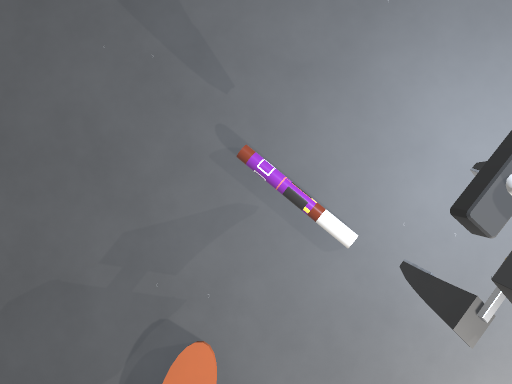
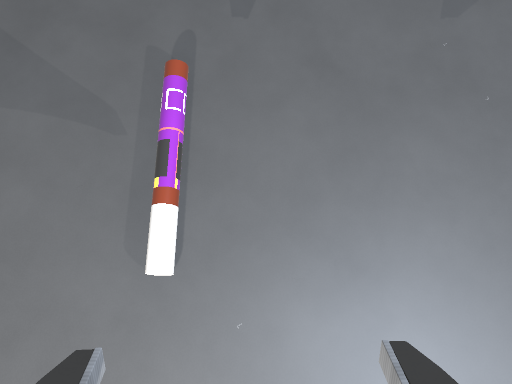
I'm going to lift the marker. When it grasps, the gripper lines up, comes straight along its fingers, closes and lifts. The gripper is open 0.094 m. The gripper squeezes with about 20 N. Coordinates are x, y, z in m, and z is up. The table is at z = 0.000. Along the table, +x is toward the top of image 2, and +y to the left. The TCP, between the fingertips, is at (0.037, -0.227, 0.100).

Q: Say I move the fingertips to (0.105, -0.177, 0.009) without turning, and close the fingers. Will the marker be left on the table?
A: No

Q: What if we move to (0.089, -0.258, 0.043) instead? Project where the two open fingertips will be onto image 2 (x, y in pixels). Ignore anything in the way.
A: (211, 240) and (394, 237)
